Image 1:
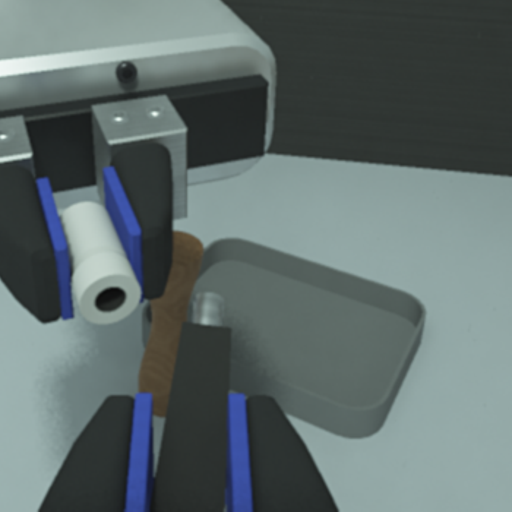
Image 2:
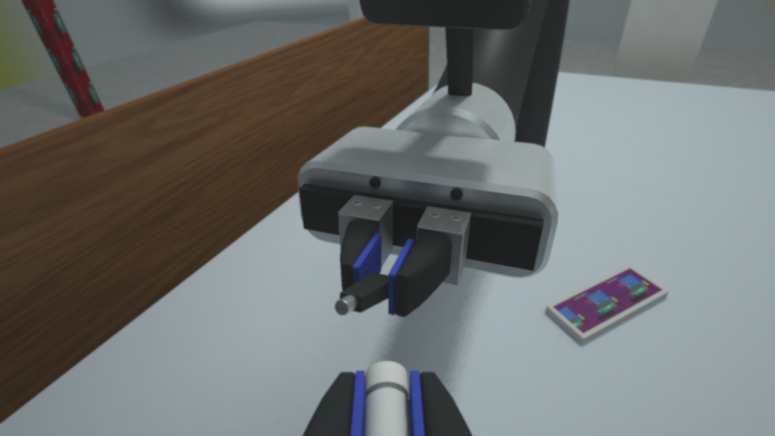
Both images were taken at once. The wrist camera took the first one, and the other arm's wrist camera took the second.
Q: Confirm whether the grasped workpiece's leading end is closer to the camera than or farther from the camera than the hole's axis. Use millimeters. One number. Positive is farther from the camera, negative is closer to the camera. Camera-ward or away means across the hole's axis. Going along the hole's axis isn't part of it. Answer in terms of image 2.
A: -9.0
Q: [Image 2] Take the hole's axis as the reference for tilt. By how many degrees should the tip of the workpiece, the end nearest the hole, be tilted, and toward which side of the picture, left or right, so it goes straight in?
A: 26° to the right
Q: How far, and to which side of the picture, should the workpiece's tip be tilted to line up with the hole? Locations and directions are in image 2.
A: 26° to the right
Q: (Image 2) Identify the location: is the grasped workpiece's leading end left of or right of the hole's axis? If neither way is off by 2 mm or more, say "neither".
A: Left
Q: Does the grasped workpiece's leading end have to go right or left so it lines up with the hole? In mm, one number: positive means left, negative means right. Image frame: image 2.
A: -12.8
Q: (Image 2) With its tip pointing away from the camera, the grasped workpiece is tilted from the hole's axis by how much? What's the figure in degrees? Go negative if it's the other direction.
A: -24
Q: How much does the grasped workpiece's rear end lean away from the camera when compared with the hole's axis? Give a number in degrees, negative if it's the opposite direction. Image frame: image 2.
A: 24
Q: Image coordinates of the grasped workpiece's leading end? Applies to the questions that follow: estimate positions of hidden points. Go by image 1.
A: [209, 298]
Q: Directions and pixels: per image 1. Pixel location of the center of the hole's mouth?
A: [110, 299]
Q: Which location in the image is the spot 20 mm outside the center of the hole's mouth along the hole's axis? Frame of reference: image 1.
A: [143, 387]
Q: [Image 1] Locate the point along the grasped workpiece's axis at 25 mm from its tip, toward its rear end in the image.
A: [190, 474]
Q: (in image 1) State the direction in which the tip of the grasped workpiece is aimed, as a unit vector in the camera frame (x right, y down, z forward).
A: [0.11, -0.78, 0.61]
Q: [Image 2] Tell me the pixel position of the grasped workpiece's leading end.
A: [341, 307]
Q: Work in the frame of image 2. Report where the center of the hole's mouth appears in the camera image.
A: [386, 375]
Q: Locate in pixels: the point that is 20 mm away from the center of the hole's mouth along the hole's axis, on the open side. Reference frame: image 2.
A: [384, 320]
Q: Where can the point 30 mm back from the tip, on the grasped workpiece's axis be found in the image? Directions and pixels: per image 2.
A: [384, 283]
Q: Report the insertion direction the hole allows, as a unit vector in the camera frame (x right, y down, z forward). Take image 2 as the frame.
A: [0.02, 0.50, -0.86]
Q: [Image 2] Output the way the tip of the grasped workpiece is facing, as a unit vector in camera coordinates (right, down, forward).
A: [-0.39, 0.08, -0.92]
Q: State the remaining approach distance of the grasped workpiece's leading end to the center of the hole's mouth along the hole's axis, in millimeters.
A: 15.2 mm
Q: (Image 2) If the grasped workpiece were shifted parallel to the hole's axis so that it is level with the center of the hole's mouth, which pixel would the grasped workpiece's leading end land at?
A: [336, 350]
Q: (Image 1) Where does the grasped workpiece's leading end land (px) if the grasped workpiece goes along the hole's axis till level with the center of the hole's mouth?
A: [178, 239]
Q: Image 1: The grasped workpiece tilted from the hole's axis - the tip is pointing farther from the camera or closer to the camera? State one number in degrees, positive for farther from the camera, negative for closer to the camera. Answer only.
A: -17
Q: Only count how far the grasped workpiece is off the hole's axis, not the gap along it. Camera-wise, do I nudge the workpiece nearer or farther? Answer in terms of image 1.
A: farther
